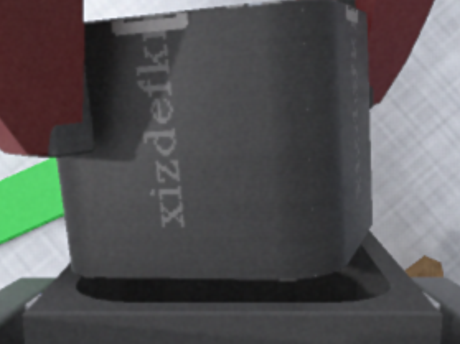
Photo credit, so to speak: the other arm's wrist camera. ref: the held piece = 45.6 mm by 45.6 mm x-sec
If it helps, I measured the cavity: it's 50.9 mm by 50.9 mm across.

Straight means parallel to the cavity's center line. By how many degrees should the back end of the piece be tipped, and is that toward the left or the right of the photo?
4°, toward the right.
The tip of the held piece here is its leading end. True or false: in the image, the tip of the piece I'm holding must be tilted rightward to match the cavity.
False
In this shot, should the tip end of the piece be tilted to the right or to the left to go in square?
It should be tilted to the left.
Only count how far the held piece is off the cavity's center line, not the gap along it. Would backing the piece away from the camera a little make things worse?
No
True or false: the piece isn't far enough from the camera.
True
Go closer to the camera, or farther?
Farther.
